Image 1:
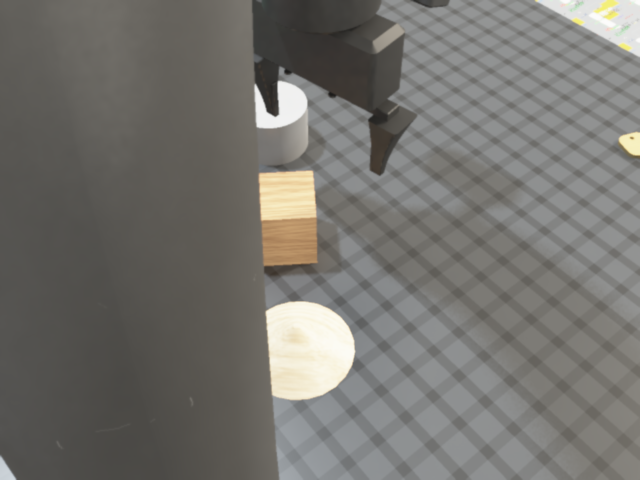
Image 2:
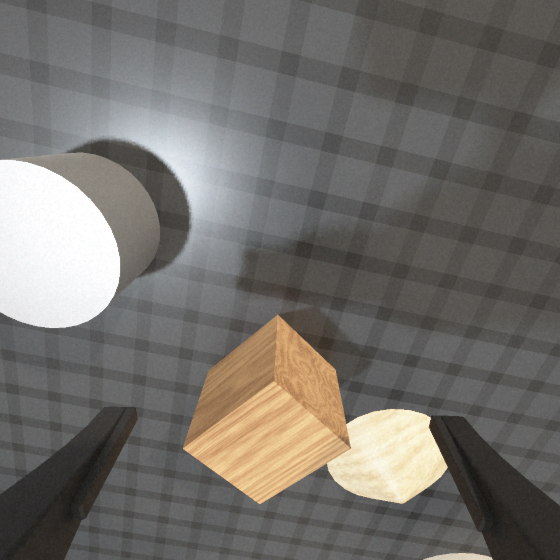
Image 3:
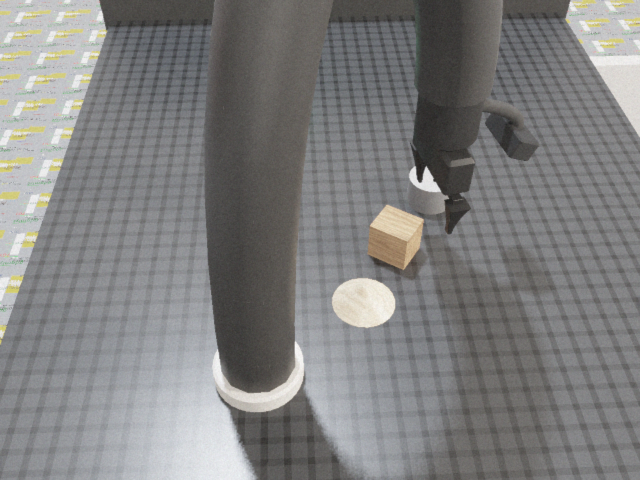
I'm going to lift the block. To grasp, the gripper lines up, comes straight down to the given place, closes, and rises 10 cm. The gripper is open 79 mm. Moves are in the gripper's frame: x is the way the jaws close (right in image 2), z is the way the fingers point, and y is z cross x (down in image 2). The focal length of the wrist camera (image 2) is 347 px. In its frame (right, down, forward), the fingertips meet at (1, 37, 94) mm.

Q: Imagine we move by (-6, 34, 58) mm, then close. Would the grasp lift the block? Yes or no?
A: Yes
